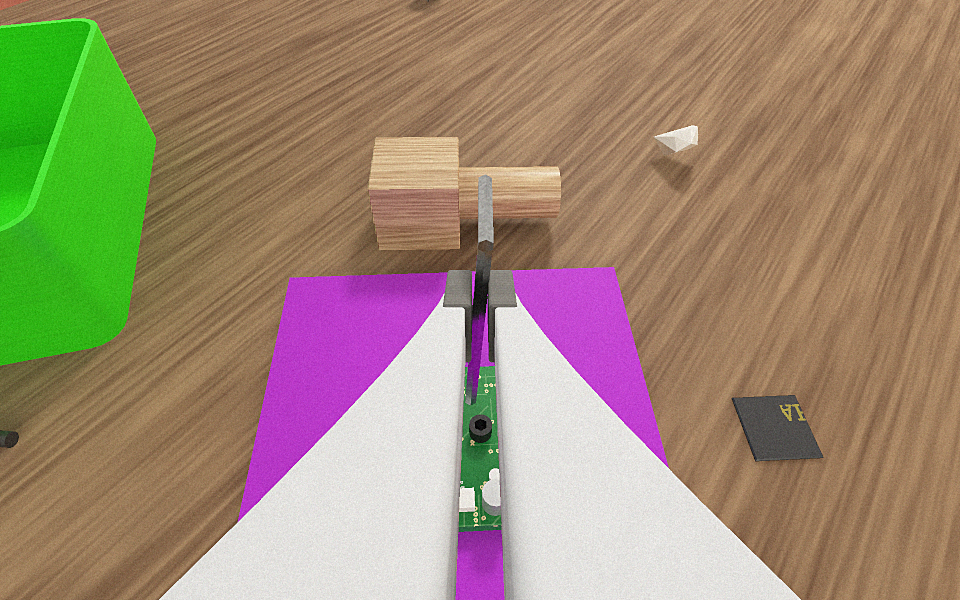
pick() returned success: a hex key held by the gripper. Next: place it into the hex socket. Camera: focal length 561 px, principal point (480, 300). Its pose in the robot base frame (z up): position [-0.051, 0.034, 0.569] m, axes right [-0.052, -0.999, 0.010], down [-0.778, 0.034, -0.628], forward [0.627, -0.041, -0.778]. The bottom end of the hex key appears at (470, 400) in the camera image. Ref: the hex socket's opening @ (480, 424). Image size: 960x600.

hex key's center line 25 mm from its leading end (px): (475, 348)
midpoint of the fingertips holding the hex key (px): (479, 296)
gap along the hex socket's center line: 13.7 mm
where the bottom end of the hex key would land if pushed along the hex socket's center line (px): (470, 421)
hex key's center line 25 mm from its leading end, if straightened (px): (470, 354)
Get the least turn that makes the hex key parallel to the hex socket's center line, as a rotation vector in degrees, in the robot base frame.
[-3, -4, 0]
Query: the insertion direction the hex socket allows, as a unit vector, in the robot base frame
[0.00, 0.00, -1.00]
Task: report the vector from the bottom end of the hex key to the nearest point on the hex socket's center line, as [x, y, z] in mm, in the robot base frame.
[-1.3, -3.1, 0.0]
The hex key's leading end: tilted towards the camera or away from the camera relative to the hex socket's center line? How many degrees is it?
4° towards
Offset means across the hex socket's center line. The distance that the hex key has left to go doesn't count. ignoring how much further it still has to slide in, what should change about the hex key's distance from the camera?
make it closer
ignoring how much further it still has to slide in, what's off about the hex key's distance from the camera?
it's too far
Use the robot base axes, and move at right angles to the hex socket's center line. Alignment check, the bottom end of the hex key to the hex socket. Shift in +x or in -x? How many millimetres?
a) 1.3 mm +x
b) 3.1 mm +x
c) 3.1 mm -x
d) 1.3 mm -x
d
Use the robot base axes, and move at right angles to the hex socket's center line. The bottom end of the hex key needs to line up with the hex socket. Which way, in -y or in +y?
-y
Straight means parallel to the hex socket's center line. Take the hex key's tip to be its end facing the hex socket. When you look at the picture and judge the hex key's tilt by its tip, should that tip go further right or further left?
The tip should go further right.
